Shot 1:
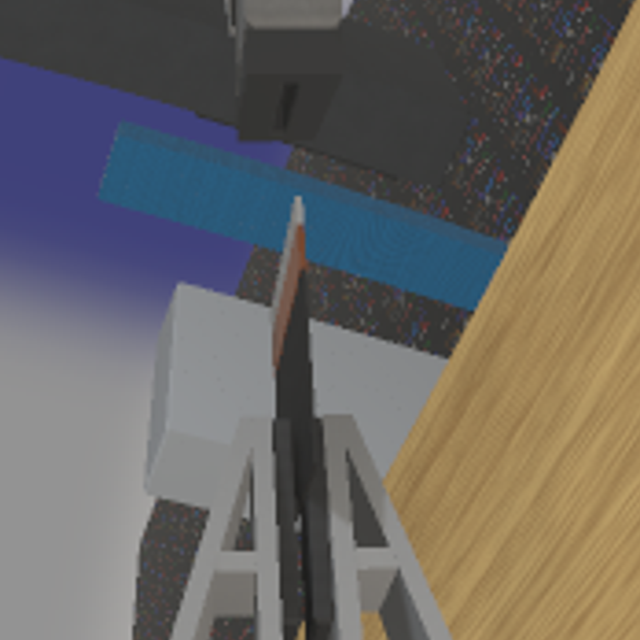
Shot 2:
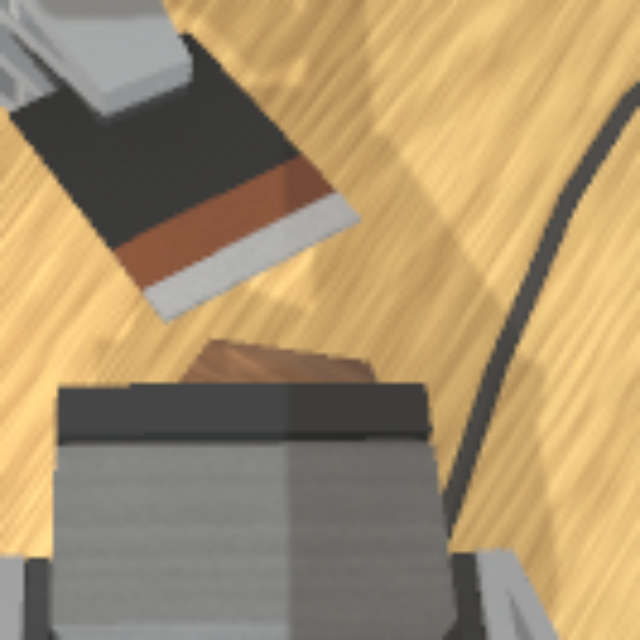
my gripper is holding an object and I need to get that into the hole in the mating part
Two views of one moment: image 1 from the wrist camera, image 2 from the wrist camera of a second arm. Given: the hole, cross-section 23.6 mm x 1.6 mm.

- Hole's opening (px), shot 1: (284, 111)
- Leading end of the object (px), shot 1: (285, 257)
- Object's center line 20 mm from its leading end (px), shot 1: (293, 403)
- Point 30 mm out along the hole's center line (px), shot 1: (290, 364)
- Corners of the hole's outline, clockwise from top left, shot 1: (284, 84), (299, 84), (284, 134), (271, 134)
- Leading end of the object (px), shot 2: (265, 268)
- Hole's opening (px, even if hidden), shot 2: (240, 416)
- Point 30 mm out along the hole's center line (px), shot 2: (227, 173)
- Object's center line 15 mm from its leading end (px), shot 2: (184, 171)
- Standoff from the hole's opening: 17.2 mm
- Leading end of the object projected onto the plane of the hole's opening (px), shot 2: (275, 415)
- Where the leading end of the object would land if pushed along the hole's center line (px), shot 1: (281, 118)
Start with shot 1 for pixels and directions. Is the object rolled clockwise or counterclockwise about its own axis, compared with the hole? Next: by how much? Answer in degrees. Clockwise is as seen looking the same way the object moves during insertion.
Clockwise, 4 deg
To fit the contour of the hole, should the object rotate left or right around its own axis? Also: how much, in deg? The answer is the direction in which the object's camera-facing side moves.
Left, 4 deg
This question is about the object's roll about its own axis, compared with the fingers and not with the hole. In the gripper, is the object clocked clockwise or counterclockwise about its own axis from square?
Clockwise
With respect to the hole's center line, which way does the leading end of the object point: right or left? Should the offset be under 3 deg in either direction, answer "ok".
ok
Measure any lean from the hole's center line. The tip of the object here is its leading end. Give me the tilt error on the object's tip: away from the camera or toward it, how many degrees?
Away from the camera, 30°
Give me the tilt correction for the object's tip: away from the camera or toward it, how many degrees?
Toward the camera, 30°
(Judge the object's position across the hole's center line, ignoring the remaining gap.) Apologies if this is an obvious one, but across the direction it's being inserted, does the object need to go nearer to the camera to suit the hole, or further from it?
nearer
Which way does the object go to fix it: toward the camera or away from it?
Toward the camera, 3.2 mm.
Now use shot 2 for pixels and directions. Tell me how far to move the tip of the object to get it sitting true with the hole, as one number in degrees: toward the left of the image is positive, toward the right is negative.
30°
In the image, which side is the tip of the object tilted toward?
Right
